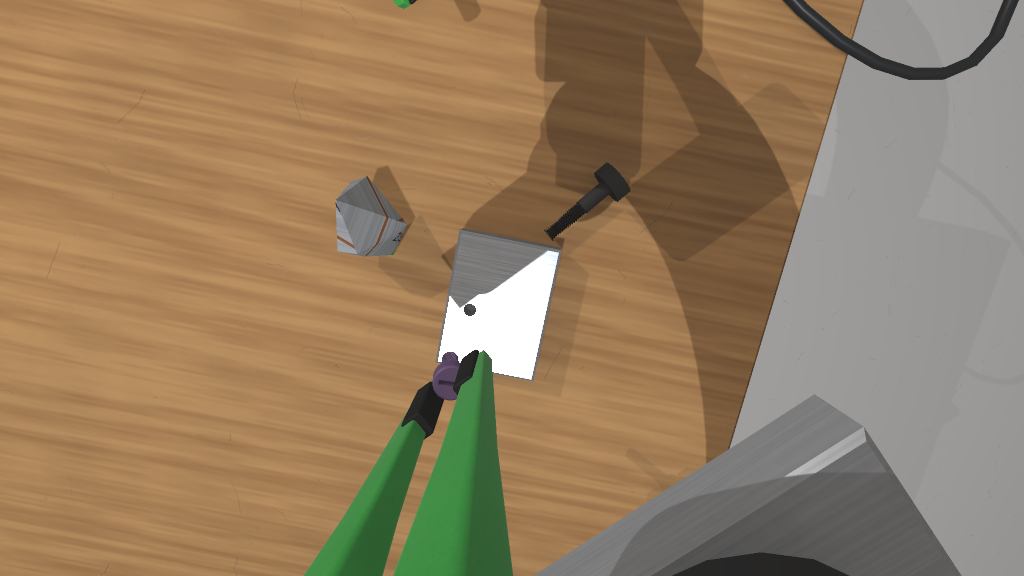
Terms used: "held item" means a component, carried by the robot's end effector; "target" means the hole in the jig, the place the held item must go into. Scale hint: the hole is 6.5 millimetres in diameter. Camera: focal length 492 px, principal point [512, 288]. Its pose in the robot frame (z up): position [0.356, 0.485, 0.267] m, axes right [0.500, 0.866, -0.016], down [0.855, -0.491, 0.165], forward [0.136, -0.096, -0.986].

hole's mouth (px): [469, 309]
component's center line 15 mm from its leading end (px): [450, 373]
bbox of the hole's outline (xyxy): [463, 303, 476, 316]
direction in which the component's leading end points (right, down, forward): [-0.14, -0.18, 0.97]

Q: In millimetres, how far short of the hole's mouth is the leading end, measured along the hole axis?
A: Can't tell exactly from nearly end-on: roughly 57 to 83 mm. A look from the side would settle it.
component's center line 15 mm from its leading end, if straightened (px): [443, 373]
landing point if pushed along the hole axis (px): [471, 312]

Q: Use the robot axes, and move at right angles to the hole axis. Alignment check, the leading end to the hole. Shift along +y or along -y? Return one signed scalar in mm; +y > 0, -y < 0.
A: 0

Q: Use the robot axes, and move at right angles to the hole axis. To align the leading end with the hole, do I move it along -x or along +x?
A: -x

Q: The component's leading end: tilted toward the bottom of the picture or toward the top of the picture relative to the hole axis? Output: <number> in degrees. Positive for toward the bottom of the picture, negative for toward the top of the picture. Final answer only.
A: -1

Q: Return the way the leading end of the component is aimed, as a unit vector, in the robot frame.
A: [-0.09, -0.13, -0.99]

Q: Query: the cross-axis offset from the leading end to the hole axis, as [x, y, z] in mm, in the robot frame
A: [-1.3, -0.1, 0.0]

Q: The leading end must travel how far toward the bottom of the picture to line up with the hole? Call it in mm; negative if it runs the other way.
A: -1

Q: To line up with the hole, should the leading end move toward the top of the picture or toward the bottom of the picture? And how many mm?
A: 1 mm up
